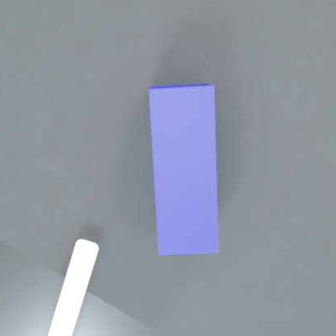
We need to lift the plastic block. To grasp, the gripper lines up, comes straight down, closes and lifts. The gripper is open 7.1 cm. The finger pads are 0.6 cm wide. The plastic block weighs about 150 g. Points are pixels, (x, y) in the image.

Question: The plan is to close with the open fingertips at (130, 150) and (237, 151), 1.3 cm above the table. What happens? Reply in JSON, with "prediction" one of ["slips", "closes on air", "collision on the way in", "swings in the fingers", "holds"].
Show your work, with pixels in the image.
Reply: Way in: clear.
The fingers overlap it by 2.8 cm from their tips.
Width at the pads: 3.7 cm
Once gripped, the pads press on it head-on.
Weight: about 150 g
Center of mass: (183, 167), 0.9 cm horizontally from the middle of where it's gripped
The pads can hold that.
Answer: {"prediction": "holds"}
